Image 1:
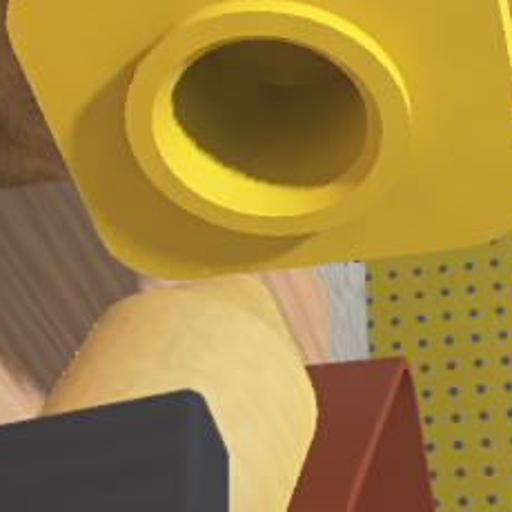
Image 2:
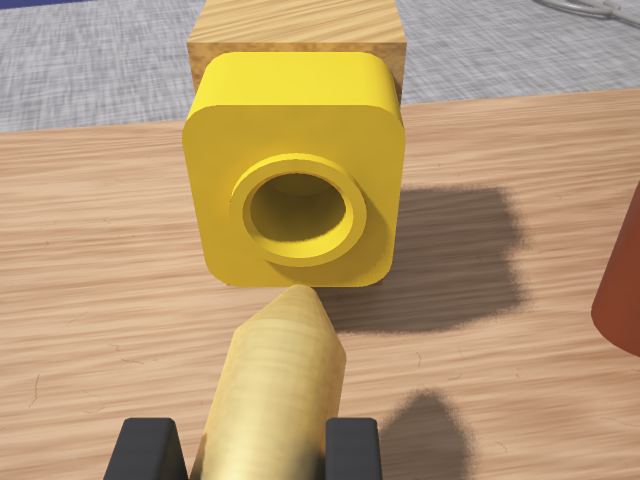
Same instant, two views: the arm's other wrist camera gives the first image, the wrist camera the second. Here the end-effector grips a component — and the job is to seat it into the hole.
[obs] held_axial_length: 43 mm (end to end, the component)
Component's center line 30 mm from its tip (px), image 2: [263, 461]
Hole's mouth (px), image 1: [266, 130]
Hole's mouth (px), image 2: [297, 217]
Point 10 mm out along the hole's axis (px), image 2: [296, 249]
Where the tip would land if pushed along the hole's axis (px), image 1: [266, 143]
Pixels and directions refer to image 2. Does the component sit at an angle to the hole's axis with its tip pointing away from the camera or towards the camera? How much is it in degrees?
Towards, 10°
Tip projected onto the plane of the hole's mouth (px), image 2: [305, 219]
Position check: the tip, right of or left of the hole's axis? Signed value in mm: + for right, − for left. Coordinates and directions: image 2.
1.6
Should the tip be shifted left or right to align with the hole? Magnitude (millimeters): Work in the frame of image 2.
Left, 1.6 mm
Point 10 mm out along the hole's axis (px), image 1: [256, 197]
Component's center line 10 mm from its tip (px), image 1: [205, 375]
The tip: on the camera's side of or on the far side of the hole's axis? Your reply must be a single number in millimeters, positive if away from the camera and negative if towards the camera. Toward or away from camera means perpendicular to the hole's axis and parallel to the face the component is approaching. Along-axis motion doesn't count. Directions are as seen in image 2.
0.3
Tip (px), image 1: [243, 298]
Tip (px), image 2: [302, 293]
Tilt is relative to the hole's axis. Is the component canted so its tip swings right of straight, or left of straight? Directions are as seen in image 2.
Right
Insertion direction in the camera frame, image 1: [0.12, -0.59, 0.80]
